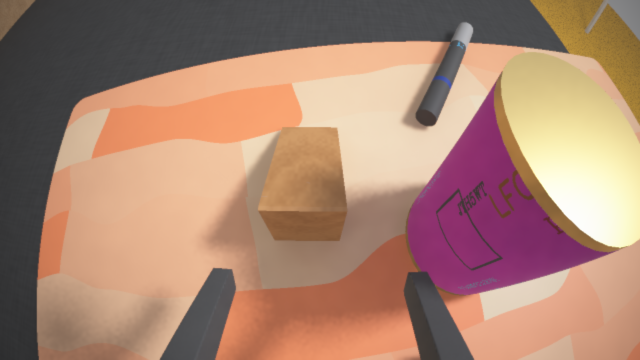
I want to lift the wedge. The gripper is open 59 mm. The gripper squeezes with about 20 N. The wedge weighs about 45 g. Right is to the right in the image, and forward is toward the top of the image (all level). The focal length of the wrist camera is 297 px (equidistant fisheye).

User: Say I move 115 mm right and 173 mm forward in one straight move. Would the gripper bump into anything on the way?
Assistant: Yes.

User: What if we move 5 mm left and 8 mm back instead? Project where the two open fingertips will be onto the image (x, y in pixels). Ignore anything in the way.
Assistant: [220, 300] and [394, 305]

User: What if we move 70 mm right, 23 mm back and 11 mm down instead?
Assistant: [428, 337] and [544, 315]

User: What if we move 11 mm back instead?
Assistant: [232, 310] and [407, 313]
